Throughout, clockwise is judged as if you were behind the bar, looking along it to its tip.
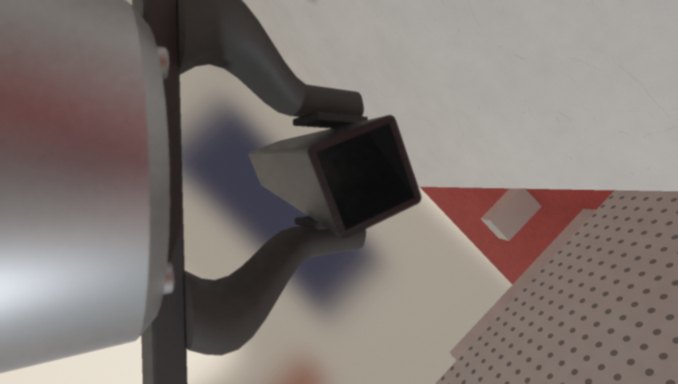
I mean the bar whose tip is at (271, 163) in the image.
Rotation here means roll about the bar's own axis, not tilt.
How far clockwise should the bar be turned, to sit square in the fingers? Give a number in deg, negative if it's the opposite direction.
21
